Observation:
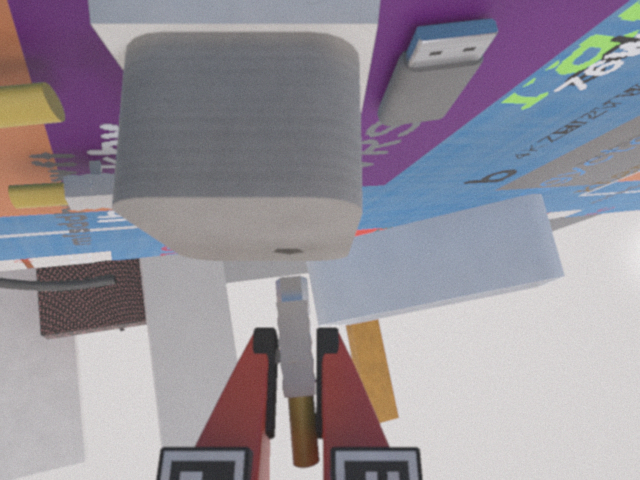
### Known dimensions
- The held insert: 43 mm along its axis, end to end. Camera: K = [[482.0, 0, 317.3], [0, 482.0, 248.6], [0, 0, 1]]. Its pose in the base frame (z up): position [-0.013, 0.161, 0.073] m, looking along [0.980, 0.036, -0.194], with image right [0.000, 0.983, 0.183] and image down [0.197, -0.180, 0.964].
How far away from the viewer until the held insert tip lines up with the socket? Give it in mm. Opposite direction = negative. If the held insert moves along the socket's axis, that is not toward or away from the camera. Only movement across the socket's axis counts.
1.9
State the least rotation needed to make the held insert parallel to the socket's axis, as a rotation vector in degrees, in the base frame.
[5, 0, 0]
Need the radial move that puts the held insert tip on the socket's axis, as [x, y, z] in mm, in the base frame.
[1.9, -0.8, -0.2]
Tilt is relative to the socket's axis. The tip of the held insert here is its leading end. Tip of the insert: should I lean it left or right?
Right.
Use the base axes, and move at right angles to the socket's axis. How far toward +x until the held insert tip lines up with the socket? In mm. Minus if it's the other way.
1.9
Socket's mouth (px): (288, 251)
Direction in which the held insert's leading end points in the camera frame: [-0.09, -0.98, 0.19]
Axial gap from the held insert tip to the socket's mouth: 7.2 mm
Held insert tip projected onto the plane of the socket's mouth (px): (291, 249)
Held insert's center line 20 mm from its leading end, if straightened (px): (290, 360)
